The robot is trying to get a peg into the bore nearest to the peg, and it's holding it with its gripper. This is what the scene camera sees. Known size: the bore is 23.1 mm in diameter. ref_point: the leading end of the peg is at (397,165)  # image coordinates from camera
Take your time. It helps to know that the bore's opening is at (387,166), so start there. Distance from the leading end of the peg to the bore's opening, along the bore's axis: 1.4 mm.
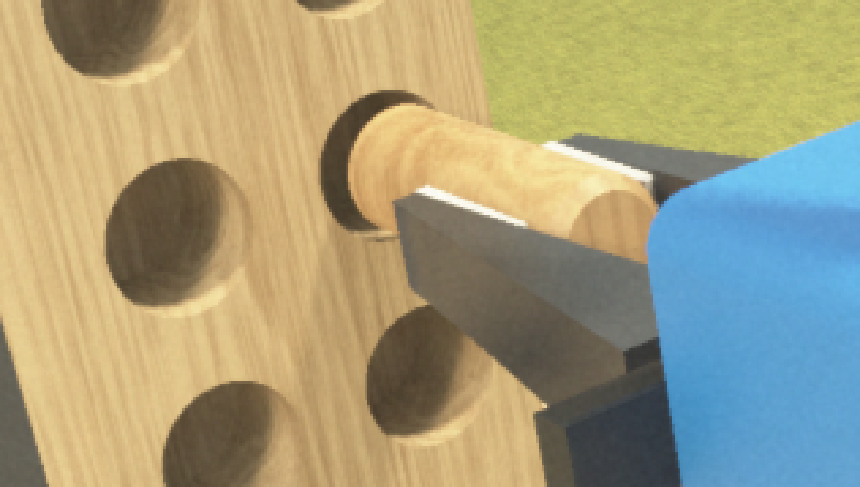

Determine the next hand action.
It's lined up and straight, so guide it straight in.
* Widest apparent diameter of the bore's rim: 154 px
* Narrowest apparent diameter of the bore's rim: 132 px
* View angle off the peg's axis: 34°
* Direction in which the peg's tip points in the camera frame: [-0.68, -0.30, 0.67]
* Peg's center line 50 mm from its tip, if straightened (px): (593,237)
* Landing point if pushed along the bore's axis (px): (392,163)
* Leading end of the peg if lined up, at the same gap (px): (392,167)
